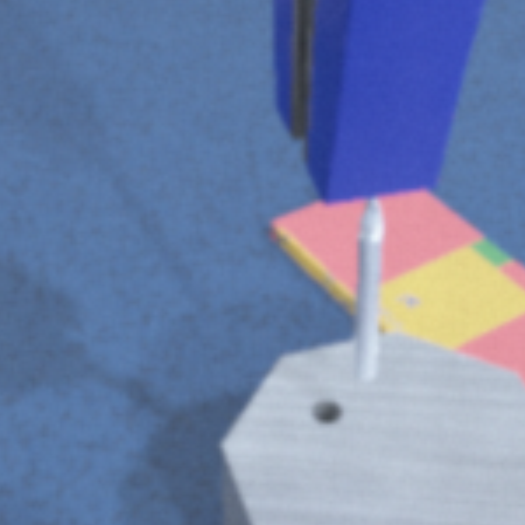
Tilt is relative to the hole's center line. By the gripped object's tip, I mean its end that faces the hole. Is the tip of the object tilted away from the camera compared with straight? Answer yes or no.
no

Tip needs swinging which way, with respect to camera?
Away from the camera.

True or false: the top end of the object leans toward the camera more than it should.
False

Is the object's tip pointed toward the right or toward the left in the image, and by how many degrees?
Toward the right, 4°

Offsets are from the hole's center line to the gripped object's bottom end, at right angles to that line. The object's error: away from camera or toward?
Away from the camera.

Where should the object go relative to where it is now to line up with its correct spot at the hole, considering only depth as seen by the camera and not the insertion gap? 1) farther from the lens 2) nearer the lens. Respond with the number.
2

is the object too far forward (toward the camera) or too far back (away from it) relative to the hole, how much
too far back, 1.6 mm

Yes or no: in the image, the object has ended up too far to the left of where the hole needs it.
No
